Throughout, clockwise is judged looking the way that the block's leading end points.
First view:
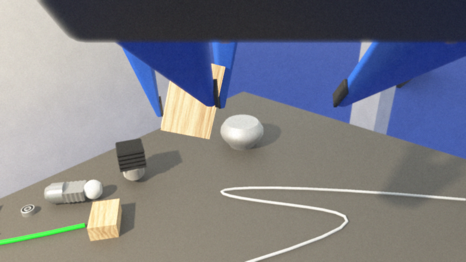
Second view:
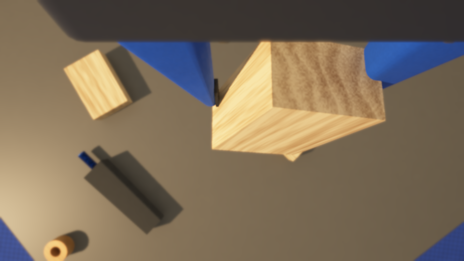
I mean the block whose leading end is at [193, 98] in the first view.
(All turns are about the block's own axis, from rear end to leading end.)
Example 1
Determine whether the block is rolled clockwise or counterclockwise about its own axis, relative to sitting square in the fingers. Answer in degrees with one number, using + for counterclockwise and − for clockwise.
19
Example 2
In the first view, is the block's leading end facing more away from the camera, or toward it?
Toward
